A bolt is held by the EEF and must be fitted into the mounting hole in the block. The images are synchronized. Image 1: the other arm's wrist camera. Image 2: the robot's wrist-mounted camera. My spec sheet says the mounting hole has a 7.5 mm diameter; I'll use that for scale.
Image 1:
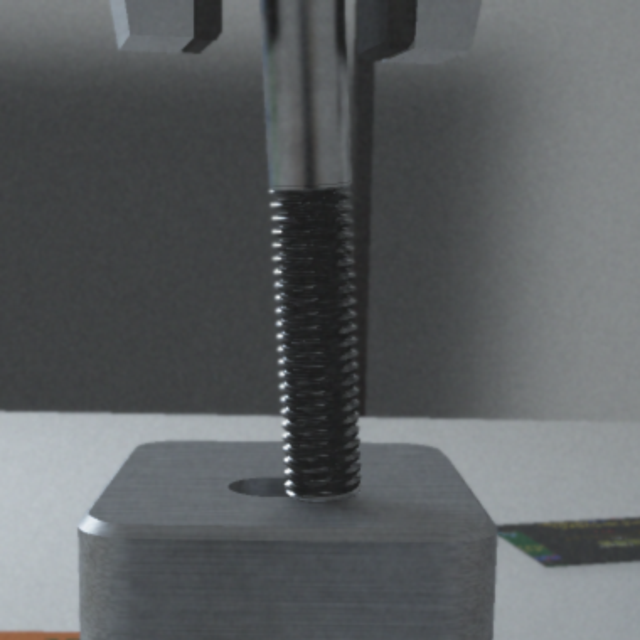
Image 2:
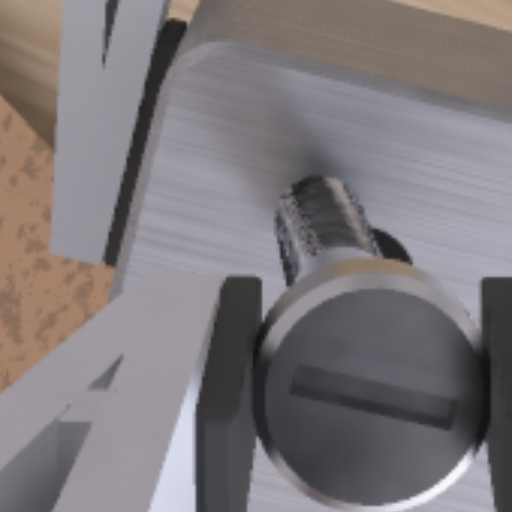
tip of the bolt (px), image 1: [323, 491]
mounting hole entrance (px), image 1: [274, 486]
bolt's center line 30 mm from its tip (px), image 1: [305, 79]
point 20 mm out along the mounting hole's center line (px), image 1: [277, 231]
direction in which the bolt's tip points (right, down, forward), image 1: [0.06, 0.96, 0.29]
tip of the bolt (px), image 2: [318, 217]
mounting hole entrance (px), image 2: [360, 280]
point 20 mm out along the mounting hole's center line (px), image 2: [358, 389]
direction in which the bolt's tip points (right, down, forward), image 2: [-0.07, -0.05, 1.00]
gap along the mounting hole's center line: 0 mm
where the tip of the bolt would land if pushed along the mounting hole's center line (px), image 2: [318, 215]
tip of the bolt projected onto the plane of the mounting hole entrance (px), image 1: [323, 497]

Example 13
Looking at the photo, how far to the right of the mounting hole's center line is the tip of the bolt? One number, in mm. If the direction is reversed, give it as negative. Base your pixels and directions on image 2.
-3

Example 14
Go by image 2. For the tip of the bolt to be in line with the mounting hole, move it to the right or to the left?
right

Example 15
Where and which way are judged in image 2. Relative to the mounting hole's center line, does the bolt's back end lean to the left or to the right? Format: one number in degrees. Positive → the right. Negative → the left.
5

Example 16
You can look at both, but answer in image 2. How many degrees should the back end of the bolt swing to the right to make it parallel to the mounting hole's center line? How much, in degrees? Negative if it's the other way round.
-5

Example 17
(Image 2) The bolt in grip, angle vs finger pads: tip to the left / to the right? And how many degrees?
left, 5°

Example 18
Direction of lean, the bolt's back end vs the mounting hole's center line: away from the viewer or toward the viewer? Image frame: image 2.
toward

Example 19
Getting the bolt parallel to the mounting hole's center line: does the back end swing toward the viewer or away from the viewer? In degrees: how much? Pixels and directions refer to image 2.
away, 5°

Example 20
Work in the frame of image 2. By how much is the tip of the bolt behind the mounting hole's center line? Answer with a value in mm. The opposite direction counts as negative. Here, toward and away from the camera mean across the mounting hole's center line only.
-4
